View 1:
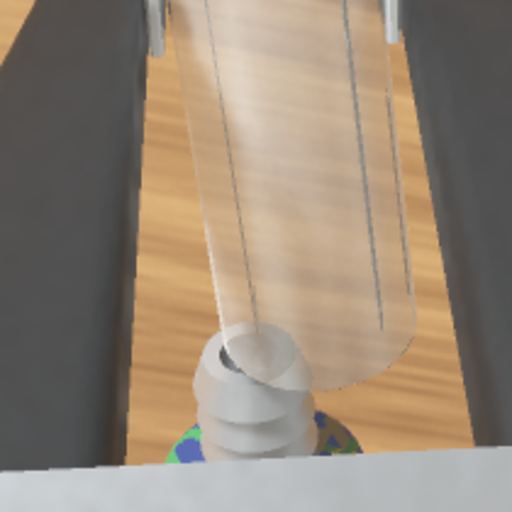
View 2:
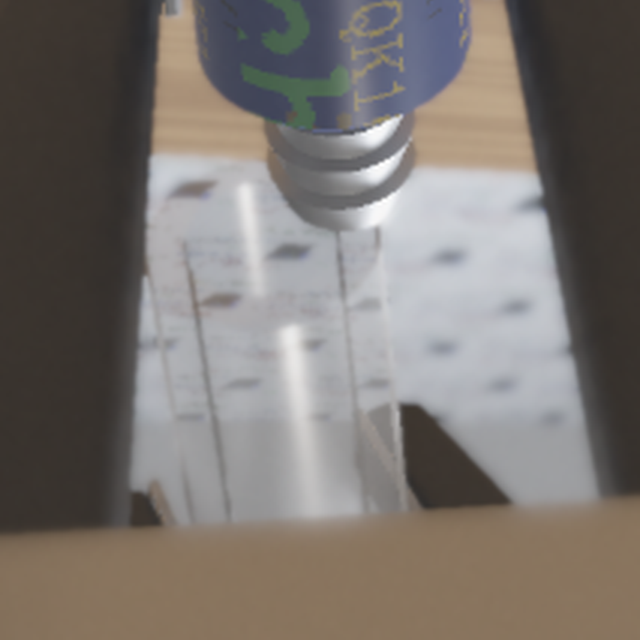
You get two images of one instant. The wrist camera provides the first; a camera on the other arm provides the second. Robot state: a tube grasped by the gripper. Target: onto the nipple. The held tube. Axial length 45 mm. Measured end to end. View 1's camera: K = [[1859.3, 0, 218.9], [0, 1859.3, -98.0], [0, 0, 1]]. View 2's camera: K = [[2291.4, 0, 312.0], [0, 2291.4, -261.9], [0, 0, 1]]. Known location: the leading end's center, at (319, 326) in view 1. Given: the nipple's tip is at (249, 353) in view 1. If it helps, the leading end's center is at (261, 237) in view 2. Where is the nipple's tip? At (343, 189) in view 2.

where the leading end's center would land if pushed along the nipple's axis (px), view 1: (321, 345)
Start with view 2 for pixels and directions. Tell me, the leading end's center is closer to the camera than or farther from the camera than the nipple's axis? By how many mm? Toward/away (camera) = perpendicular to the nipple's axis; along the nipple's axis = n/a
closer, 1.7 mm
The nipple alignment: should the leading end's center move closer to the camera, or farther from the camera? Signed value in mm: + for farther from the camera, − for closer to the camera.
1.7
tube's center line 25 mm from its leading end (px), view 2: (295, 493)
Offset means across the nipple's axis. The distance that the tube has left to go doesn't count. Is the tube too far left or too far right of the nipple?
left
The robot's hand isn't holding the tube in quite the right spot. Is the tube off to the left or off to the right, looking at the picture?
It's off to the left.
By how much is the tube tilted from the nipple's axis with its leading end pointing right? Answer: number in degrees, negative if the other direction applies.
-2
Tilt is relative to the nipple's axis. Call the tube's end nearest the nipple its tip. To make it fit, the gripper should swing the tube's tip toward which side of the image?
Right
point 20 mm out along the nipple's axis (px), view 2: (356, 403)
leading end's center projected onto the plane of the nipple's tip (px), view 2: (259, 215)
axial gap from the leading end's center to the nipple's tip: 2.0 mm
